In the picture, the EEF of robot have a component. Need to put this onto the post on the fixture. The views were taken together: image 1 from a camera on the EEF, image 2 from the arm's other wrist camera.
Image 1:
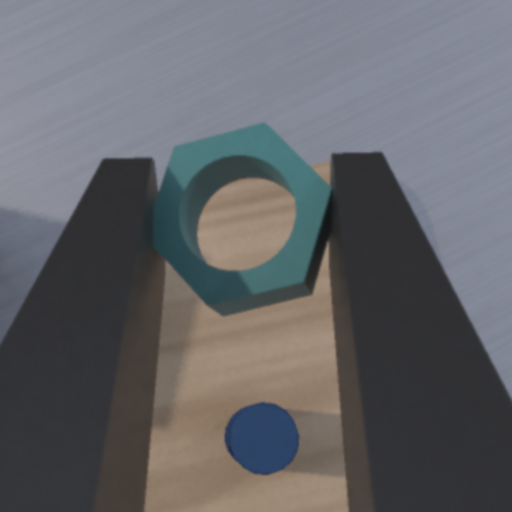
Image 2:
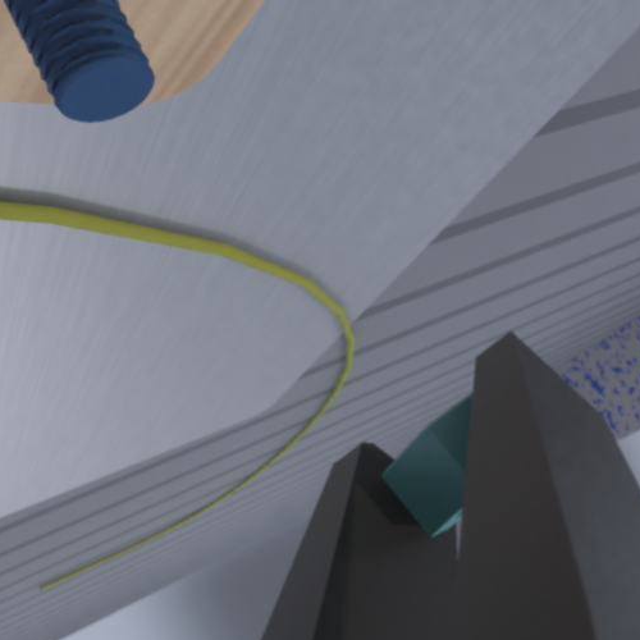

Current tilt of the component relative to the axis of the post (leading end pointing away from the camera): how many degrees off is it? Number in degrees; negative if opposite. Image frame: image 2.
6
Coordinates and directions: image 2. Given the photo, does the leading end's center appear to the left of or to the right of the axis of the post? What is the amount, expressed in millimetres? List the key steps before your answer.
Leading end at (444, 426), post at (108, 93)
Gap along the axis ≈ 34.1 mm
Pushed straight on, it lands at (271, 103)
Its miss has a component of 139.0 px to the right
Scale that way ≈ 11.85 px/mm
Offset = 139.0 / 11.85 = 11.7 mm
=> right, 11.7 mm
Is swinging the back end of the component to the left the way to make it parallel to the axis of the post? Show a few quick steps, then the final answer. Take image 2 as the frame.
Leading end at (444, 426)
10 mm back along its center line: (518, 514)
If it were straight, that would be at (499, 527)
The difference has a component of 22.3 px to the right
At about 11.46 px/mm, that's 22.3 / 11.46 = 1.9 mm
Its back end leans asin(1.9 / 10) = 11° that way, so its leading end points to the left
=> yes
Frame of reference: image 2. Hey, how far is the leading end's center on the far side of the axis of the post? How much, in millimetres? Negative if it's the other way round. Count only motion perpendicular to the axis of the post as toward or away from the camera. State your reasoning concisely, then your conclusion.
Leading end at (444, 426), post at (108, 93)
Gap along the axis ≈ 34.1 mm
Pushed straight on, it lands at (271, 103)
Its miss has a component of 77.6 px further from the camera
Scale that way ≈ 6.18 px/mm
Offset = 77.6 / 6.18 = 12.6 mm
=> 12.6
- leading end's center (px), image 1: (250, 230)
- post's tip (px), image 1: (264, 438)
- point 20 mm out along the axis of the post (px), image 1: (280, 441)
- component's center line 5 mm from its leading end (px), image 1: (240, 217)
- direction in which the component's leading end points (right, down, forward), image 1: [0.18, 0.29, 0.94]
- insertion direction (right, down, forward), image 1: [-0.03, 0.27, 0.96]
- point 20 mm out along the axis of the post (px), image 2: (223, 318)
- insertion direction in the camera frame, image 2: [-0.47, -0.87, 0.11]
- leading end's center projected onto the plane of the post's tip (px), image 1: (234, 287)
